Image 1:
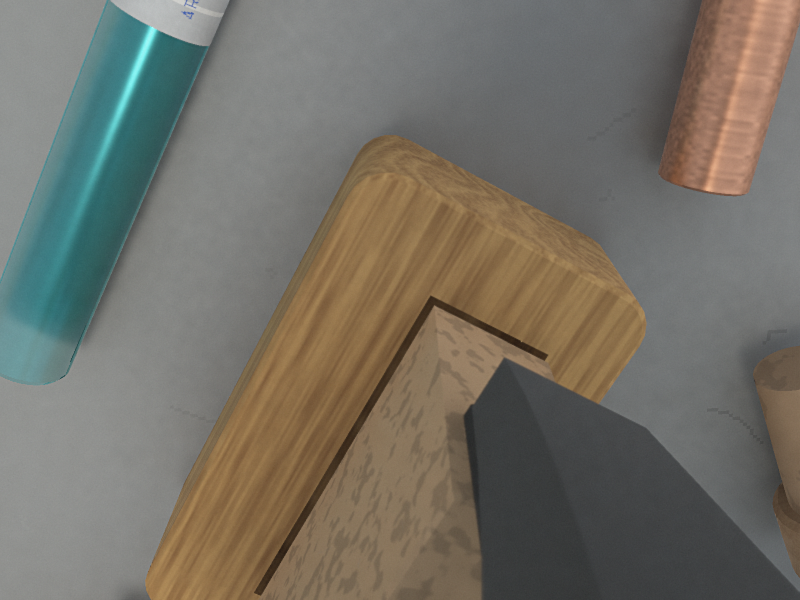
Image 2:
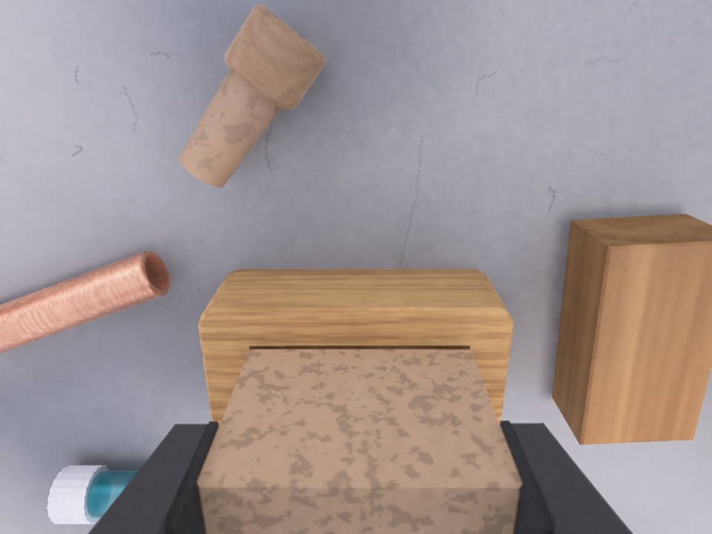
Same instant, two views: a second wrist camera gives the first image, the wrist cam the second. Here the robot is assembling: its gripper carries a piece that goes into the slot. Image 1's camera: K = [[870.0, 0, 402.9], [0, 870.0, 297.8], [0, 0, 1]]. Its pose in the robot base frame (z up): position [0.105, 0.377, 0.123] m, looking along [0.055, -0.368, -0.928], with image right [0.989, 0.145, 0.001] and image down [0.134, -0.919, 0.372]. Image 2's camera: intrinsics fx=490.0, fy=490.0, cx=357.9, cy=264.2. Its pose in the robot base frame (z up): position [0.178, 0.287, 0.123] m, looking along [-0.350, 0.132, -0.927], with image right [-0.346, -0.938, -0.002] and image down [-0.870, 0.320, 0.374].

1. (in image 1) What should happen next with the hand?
It's lined up and straight, so guide it straight in.
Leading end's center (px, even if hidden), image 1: (394, 487)
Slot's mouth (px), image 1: (392, 480)
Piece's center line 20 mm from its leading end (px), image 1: (393, 588)
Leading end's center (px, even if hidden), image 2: (360, 377)
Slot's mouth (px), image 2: (359, 376)
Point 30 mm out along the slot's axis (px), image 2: (359, 471)
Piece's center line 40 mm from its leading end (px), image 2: (359, 521)
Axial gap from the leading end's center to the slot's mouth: 1.2 mm
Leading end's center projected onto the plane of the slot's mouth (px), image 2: (360, 375)
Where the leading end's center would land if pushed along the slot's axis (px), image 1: (394, 482)
